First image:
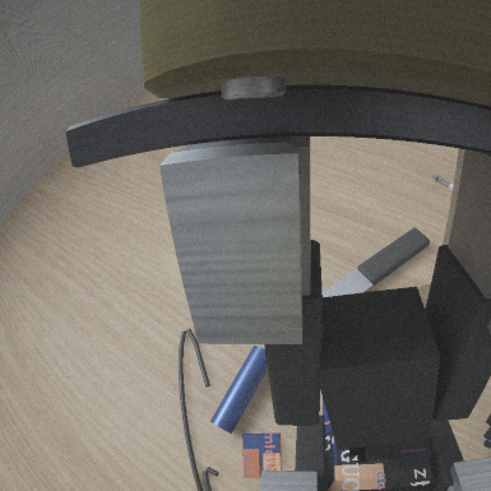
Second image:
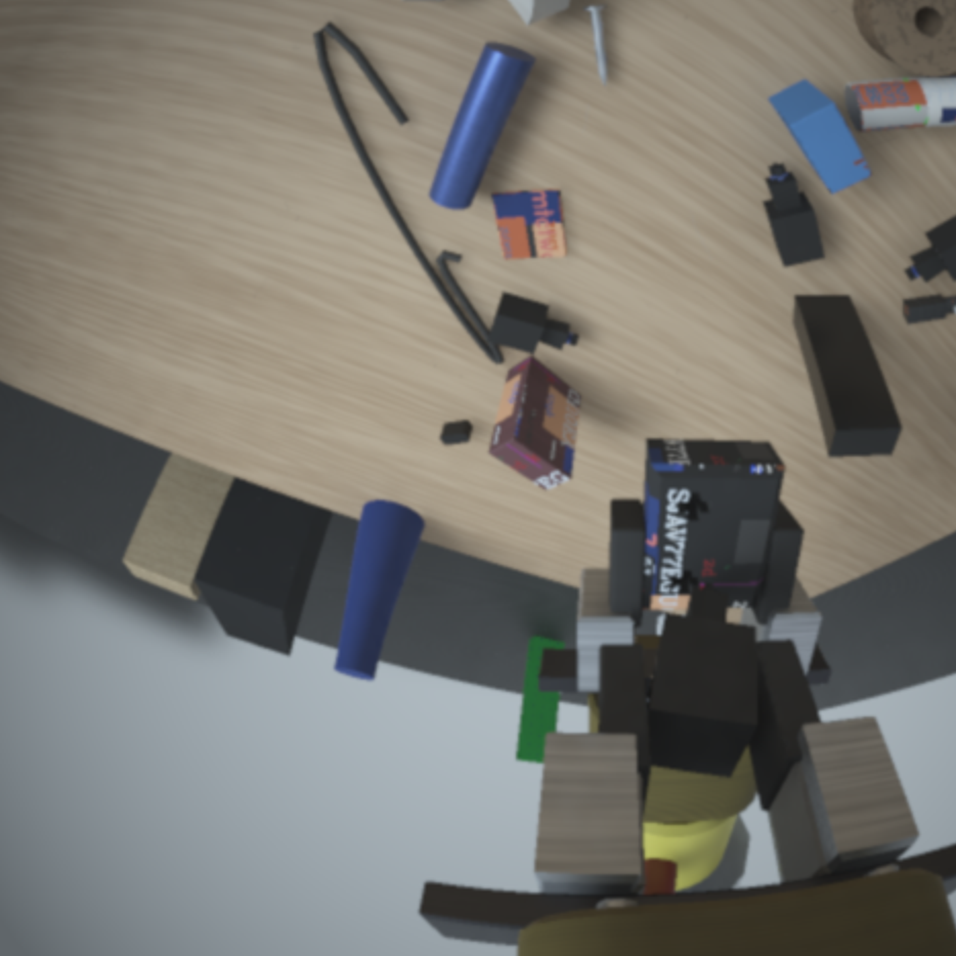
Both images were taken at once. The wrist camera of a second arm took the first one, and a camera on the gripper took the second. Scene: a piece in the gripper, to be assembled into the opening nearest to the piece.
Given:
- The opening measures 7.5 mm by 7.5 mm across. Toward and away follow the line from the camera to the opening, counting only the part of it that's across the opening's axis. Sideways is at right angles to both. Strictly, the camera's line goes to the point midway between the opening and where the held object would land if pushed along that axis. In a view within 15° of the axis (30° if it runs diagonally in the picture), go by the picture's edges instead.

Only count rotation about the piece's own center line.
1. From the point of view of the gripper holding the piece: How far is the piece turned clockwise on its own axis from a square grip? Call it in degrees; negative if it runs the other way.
3
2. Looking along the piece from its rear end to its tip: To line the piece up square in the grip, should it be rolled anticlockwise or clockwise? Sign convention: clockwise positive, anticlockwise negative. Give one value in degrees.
-3
